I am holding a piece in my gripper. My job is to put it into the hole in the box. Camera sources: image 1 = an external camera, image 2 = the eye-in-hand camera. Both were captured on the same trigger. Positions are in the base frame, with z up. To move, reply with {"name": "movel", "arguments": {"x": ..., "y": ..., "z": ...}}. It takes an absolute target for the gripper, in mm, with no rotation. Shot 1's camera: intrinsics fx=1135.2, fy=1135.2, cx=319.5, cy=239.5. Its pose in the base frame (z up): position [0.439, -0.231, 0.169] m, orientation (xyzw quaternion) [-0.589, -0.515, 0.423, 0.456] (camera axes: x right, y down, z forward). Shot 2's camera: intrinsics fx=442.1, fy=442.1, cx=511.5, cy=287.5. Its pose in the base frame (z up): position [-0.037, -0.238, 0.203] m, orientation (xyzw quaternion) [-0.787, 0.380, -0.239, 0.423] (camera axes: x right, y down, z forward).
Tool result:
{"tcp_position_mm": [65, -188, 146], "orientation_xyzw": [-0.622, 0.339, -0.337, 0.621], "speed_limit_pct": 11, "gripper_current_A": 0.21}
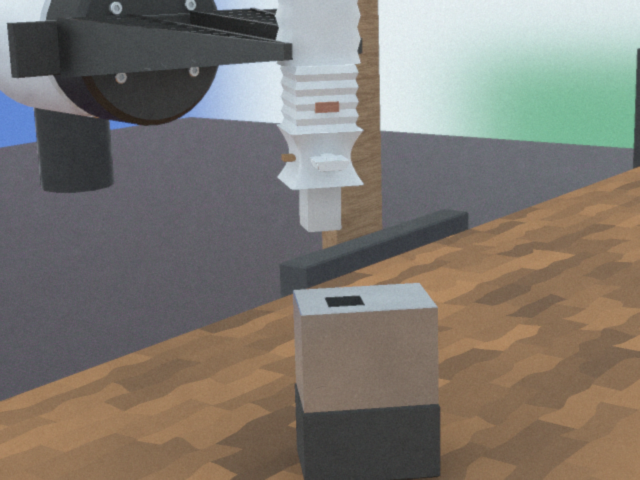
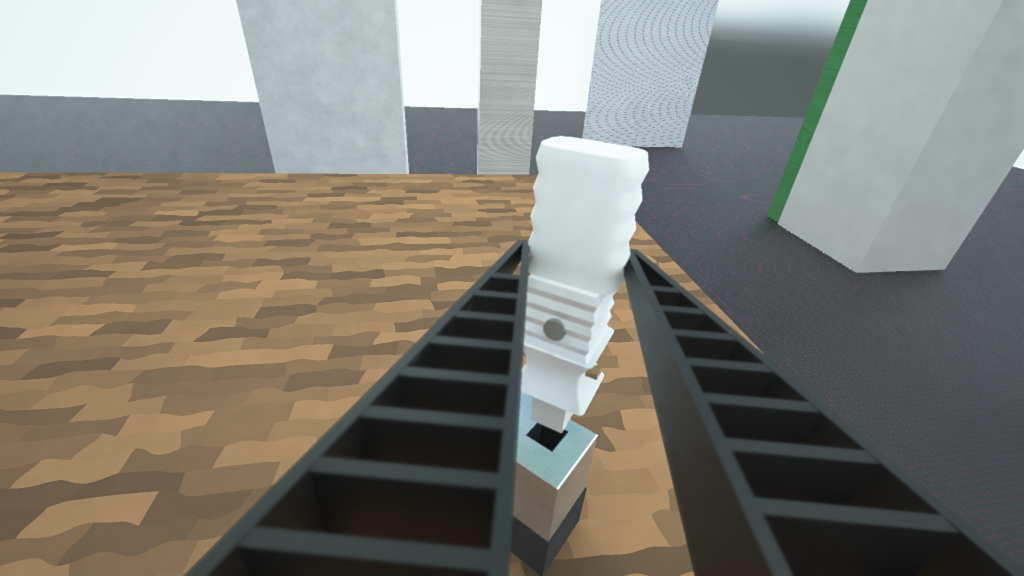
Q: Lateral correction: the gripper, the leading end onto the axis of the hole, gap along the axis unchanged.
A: {"name": "movel", "arguments": {"x": 76, "y": -182, "z": 146}}

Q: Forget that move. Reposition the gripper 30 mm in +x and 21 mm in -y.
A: {"name": "movel", "arguments": {"x": 95, "y": -209, "z": 146}}
